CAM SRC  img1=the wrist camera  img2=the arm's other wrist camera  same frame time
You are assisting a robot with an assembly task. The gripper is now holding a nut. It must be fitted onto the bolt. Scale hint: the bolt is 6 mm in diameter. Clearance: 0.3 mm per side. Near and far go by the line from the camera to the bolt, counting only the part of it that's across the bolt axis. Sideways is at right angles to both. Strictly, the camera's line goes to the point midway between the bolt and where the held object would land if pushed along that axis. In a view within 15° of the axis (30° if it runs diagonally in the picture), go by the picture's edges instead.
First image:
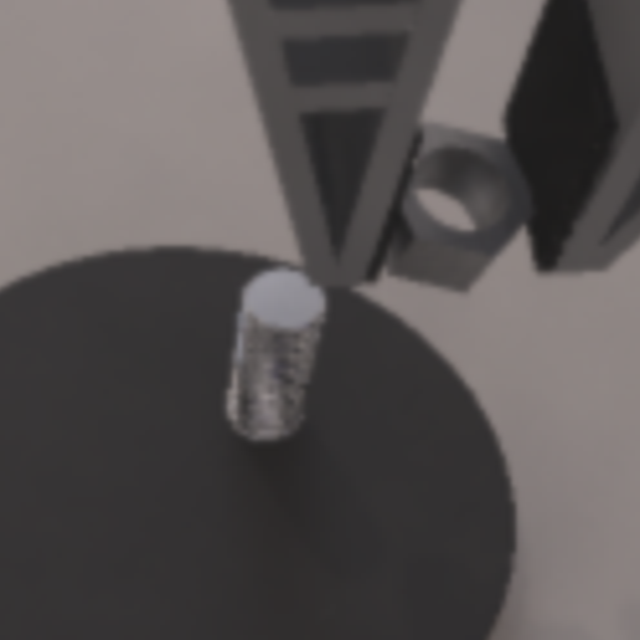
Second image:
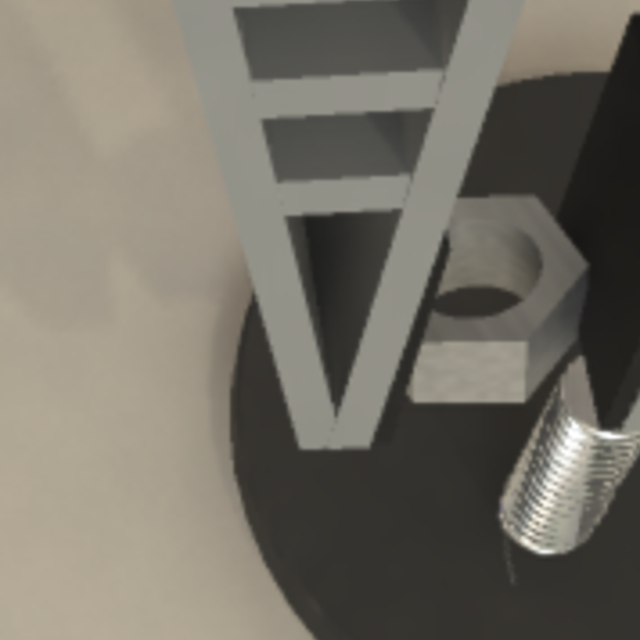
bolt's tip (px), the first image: [284, 298]
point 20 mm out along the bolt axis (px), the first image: [320, 95]
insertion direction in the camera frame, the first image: [0.06, 0.51, 0.86]
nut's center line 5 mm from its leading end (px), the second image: [474, 269]
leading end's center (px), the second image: [474, 333]
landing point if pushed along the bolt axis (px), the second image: [446, 399]
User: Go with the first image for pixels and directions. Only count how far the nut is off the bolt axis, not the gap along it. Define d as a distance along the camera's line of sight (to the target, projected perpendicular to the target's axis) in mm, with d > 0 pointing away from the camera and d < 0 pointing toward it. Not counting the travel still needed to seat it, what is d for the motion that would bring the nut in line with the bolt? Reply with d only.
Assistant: -2.8
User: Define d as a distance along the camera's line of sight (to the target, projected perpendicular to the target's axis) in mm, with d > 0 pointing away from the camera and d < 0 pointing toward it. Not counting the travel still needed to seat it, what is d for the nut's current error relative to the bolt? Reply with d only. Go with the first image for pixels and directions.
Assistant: 2.8
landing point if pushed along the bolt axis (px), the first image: [412, 291]
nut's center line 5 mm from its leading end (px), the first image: [460, 188]
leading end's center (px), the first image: [429, 229]
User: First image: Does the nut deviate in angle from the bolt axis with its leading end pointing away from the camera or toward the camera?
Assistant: away
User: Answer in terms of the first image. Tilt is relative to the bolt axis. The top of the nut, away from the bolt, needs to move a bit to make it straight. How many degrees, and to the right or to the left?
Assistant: 14° to the left
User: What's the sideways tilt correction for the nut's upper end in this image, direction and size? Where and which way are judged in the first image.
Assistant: Left, 14°
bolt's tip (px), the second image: [613, 391]
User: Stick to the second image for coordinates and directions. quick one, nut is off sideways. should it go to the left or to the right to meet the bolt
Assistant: to the right
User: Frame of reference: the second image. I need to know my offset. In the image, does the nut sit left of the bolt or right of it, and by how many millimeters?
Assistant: Left of it, 8.0 mm
